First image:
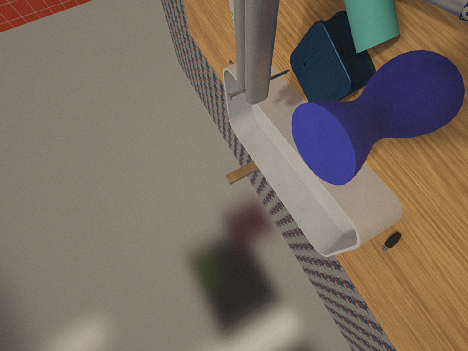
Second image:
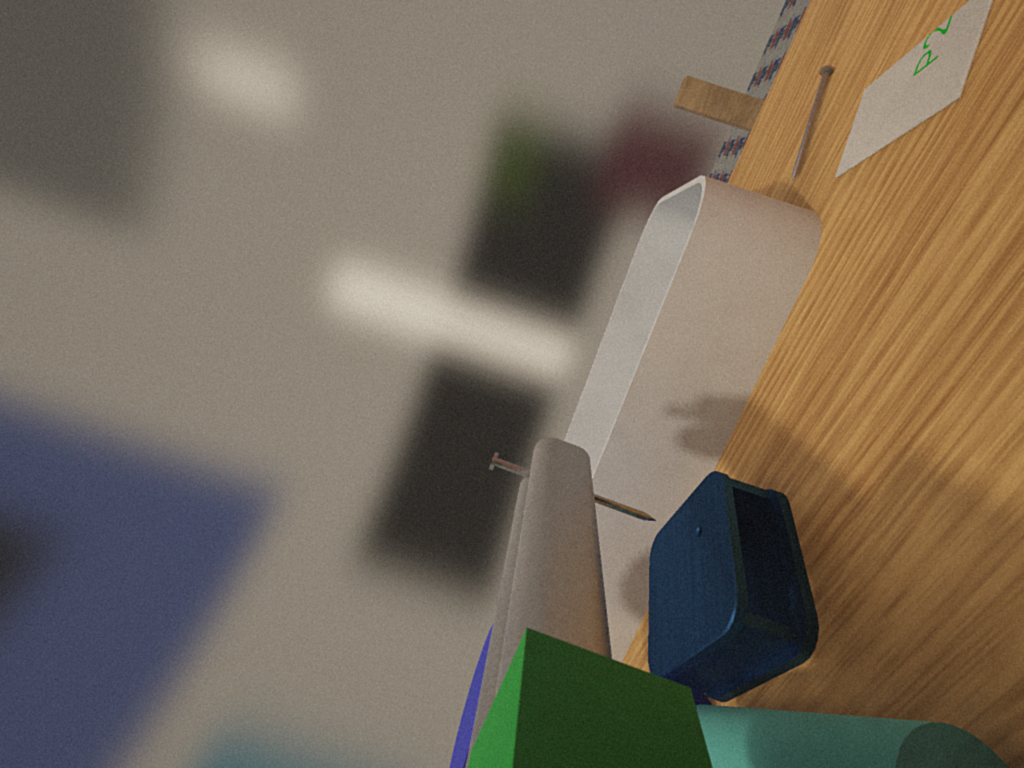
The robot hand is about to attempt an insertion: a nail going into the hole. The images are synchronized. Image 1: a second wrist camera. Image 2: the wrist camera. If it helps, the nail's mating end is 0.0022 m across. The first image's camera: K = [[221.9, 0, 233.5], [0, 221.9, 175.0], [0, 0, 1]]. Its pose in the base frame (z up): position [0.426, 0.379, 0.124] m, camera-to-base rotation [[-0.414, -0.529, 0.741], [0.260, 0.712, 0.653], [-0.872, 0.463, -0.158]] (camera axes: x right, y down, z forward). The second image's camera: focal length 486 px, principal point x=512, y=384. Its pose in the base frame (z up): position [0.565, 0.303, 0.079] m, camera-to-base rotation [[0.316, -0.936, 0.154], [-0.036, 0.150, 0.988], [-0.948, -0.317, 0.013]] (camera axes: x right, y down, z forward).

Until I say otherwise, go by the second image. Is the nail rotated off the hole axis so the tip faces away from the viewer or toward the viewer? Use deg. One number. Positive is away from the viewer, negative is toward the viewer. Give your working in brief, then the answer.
If it were straight, the nail would be seen about 71° from end-on
It's seen about 70° from end-on
Its tail end leans 71 - 70 = 1° toward the viewer, so its tip points away from the viewer
So: 1
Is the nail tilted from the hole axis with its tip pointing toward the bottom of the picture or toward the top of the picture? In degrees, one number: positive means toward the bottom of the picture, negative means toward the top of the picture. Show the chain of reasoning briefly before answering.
Tip at x=655, y=520
30 mm back along its center line: x=552, y=482
If it were straight, that would be at x=551, y=485
The difference has a component of 3.0 px toward the top of the picture
At about 3.7 px/mm, that's 3.0 / 3.7 = 0.8 mm
Its tail end leans asin(0.8 / 30) = 2° that way, so its tip points toward the bottom of the picture
So: 2
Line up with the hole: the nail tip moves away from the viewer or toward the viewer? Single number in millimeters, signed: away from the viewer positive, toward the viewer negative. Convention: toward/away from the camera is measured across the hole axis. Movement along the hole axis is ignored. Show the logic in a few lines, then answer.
The second image: tip at x=655, y=520, hole at x=698, y=531
The first image: tip at x=290, y=70, hole at x=304, y=65
Let g be the gap along the axis, d the offset away from the second image's camera, and s the offset downward in the second image
s ≈ 0.9 mm
In the second image it looks 11.1 mm out along the axis: 0.92 g + 0.4 d = 11.1
In the first image it looks -1.0 mm across the axis (down is positive): 0.92 d + 0.39 s = -1.0
Solving: g = 12.7 mm, d = -1.5 mm
So: 1.5
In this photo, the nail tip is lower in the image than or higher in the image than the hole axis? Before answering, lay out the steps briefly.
Tip at x=655, y=520, hole at x=698, y=531
Gap along the axis ≈ 12.8 mm
Pushed straight in, it lands at x=700, y=535
Its miss has a component of 3.4 px toward the bottom of the picture
Scale that way ≈ 3.7 px/mm
Offset = 3.4 / 3.7 = 0.9 mm
So: lower
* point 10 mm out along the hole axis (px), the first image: x=292, y=70
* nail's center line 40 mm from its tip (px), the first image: x=239, y=92
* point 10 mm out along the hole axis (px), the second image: x=664, y=519
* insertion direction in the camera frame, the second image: [0.95, 0.32, -0.01]
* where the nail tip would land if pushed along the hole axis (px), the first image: x=305, y=63
